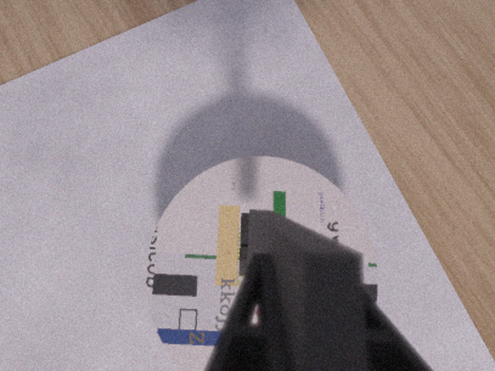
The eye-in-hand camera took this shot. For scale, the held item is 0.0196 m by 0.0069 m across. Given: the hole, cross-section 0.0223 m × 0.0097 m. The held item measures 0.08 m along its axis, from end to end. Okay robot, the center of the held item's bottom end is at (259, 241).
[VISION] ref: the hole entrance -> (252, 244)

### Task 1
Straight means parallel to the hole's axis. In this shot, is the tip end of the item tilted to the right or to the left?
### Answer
It's tilted to the left.
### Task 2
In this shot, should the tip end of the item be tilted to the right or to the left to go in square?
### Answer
It should be tilted to the right.
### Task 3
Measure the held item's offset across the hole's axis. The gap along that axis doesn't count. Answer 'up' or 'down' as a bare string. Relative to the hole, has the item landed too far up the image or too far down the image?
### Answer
up
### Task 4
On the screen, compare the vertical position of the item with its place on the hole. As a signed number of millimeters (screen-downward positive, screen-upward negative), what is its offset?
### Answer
-4.2 mm
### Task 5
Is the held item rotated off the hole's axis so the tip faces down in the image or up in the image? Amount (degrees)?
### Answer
0 degrees
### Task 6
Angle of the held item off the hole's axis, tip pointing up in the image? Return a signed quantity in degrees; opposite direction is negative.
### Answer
0
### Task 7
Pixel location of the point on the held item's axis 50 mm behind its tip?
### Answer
(287, 280)
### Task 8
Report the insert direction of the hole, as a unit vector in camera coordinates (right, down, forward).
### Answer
[-0.01, 0.22, 0.98]
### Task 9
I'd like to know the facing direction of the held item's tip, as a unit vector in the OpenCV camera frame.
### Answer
[-0.03, 0.21, 0.98]
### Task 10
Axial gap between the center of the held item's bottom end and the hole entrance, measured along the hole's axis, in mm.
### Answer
Unclear when looking along the axis: roughly 23 to 39 mm. A look from the side would settle it.
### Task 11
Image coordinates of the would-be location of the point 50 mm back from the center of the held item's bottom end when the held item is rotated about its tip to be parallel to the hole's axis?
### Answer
(280, 279)
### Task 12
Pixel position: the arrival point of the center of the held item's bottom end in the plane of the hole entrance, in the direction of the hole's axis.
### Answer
(253, 232)
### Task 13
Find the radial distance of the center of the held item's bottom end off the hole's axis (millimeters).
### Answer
4.2 mm
